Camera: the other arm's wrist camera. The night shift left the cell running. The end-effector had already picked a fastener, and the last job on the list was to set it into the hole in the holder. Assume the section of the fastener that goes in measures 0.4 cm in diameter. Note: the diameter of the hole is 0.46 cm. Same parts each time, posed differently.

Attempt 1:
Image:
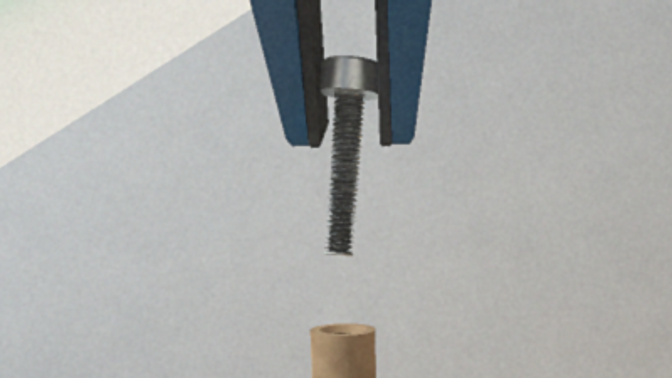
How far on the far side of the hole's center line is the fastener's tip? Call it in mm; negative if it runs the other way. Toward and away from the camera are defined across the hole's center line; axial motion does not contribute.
-1.6

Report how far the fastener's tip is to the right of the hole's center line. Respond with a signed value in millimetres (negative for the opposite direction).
-0.3

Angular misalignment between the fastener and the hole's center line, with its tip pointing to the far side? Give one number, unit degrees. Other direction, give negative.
-6.8

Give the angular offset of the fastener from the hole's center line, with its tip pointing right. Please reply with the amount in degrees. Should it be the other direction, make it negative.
-5.5
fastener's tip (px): (338, 255)

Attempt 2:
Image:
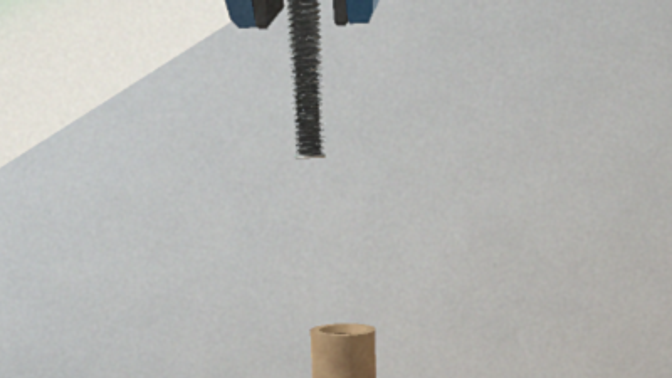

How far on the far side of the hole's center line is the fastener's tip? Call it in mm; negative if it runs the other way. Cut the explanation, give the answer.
-7.0

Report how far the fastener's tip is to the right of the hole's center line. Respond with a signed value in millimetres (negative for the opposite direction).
-3.5

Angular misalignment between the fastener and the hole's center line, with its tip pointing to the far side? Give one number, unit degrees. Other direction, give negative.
+1.7

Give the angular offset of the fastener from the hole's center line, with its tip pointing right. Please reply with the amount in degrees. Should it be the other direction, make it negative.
+0.4
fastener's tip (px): (310, 157)

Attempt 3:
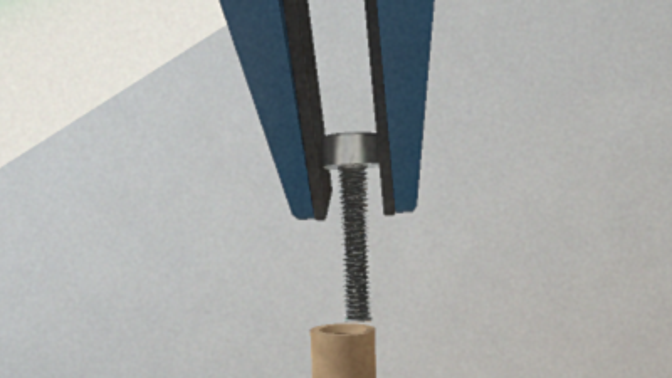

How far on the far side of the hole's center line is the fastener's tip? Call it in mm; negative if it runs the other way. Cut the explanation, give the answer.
-2.0

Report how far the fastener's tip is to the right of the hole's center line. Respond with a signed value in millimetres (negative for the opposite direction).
+2.1

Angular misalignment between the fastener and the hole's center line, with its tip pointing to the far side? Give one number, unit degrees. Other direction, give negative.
-6.3

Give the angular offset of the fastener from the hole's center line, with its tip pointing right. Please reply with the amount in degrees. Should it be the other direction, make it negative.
+1.0
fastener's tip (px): (358, 321)

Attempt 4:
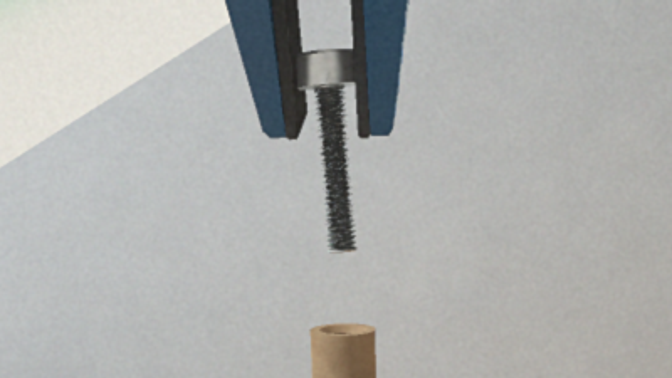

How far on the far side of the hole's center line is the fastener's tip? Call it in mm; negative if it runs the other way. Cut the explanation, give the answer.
-2.2

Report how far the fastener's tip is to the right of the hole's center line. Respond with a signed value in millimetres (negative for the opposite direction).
+0.2

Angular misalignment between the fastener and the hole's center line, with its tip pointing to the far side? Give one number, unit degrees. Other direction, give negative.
-0.6

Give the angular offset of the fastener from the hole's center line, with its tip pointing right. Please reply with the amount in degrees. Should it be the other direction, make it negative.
+3.5
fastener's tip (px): (342, 251)

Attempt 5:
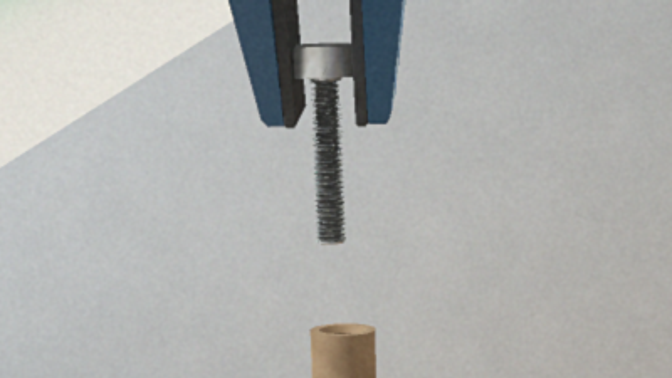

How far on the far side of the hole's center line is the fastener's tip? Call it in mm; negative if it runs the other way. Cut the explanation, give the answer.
0.0

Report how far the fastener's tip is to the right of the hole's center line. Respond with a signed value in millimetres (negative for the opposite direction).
-1.2

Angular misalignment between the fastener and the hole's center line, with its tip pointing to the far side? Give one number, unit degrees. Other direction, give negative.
+3.7

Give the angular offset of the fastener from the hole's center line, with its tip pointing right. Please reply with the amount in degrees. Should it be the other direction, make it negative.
+0.3
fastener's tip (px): (331, 242)

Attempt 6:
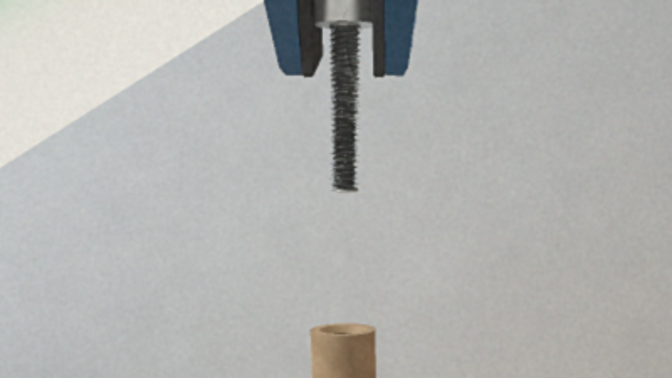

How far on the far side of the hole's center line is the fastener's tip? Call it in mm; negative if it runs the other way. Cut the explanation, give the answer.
+2.4

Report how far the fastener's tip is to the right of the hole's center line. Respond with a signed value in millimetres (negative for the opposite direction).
+0.6

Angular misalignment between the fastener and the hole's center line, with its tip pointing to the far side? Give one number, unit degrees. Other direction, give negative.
-0.4

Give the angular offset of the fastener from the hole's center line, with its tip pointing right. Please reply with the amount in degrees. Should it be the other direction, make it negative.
-1.7
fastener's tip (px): (344, 191)

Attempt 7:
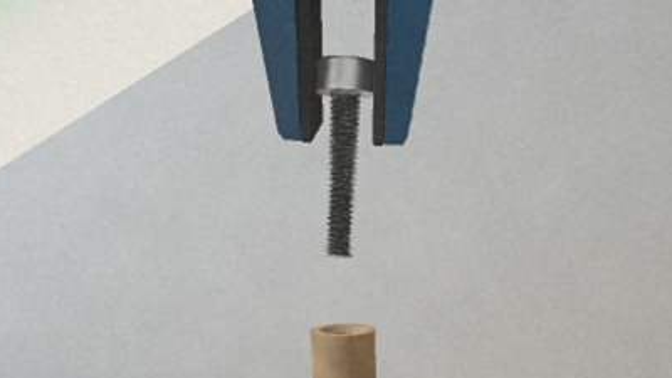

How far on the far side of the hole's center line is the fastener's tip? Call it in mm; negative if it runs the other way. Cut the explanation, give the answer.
-2.5

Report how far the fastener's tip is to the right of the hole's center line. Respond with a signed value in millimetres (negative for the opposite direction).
-0.3

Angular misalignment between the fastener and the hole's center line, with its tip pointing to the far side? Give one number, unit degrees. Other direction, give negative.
-4.7

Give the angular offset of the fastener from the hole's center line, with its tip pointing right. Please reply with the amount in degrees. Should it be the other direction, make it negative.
-4.2
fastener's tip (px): (338, 257)

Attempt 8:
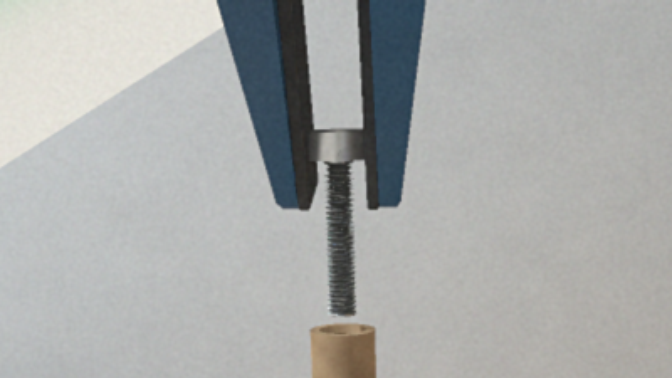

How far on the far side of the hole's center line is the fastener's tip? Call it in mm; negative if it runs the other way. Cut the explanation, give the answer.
0.0

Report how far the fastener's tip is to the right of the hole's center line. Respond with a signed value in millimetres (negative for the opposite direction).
0.0

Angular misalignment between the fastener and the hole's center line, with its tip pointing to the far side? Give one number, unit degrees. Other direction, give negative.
0.0

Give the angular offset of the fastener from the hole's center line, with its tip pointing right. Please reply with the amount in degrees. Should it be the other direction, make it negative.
0.0
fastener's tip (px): (342, 314)
